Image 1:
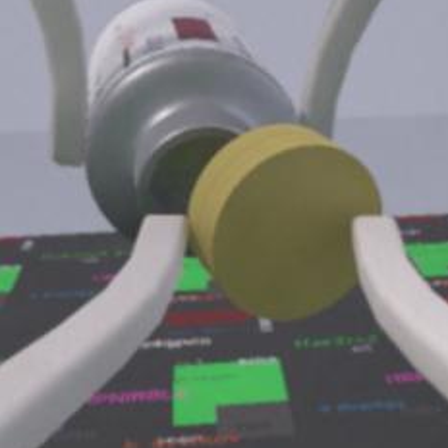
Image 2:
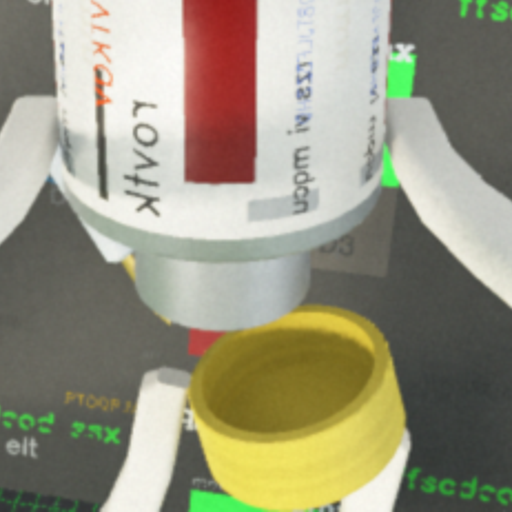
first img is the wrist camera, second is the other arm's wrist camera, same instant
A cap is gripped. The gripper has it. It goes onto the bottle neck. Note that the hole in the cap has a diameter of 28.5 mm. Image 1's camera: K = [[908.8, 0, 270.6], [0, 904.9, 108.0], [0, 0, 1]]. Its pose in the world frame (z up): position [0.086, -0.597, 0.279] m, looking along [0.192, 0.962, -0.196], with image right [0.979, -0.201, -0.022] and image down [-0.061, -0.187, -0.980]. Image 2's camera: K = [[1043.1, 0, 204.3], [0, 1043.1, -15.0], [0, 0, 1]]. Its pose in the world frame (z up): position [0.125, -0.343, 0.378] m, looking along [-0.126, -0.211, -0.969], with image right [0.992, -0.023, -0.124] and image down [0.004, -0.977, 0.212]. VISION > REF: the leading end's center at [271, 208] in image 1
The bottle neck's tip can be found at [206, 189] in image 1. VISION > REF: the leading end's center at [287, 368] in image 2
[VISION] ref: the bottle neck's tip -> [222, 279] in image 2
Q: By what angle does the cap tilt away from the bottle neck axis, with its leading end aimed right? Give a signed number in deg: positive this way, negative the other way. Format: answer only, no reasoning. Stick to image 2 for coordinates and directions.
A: -14.4
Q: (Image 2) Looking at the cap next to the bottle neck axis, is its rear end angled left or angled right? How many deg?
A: Right, 14.4°
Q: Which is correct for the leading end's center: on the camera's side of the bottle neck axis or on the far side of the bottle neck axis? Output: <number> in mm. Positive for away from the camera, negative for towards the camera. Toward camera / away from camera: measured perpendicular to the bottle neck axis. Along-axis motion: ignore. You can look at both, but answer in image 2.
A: -2.1
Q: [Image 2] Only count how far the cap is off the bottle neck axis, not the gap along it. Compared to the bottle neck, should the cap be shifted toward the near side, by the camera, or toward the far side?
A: Toward the far side, 2.1 mm.
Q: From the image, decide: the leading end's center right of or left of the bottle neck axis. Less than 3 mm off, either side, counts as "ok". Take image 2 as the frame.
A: Right
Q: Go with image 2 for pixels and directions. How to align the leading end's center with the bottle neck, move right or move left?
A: Left
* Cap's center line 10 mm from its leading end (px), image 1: [295, 229]
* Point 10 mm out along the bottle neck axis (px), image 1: [211, 209]
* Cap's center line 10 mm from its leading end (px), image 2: [301, 418]
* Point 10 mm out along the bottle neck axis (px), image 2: [222, 332]
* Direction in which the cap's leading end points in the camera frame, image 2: [-0.25, -0.92, -0.28]
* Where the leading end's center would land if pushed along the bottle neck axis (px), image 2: [288, 288]
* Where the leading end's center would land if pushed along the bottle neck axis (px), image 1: [258, 180]
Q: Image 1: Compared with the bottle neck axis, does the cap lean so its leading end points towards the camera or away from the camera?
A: Towards
